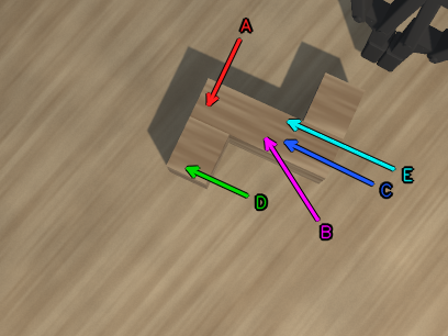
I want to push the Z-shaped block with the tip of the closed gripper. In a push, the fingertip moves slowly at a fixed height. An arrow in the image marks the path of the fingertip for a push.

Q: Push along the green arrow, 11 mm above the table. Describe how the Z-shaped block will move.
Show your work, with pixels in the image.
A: The push goes from [246, 195] to [187, 168].
In the image, it goes mostly left.
The center of mass is at [264, 132].
The push's line passes below the center of mass.
Pushing left, below the center of mass, turns it clockwise.
Answer: It slides, and turns clockwise by about 20° (seen from above).
